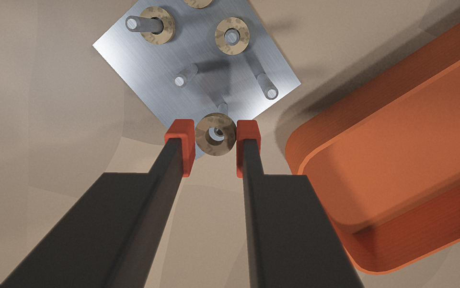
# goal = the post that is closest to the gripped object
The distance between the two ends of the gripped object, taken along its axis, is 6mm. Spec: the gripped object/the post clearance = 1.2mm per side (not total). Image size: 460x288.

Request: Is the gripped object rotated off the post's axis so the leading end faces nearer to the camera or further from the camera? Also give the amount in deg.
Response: nearer, 2°
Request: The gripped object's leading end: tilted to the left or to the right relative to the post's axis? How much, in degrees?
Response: right, 11°
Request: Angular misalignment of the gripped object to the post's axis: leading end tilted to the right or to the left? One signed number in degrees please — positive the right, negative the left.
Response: 11
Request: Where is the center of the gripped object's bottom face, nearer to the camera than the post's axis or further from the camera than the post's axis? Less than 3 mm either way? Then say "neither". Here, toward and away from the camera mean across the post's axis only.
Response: neither
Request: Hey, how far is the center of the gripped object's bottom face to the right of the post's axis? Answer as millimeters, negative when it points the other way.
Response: -1.2
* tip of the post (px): [220, 131]
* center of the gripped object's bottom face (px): [217, 132]
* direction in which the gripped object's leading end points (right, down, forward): [0.20, -0.38, 0.90]
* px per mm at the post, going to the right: 2.1
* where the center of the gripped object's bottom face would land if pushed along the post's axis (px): [218, 130]
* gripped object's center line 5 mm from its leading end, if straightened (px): [217, 135]
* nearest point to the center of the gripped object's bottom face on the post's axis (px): [220, 132]
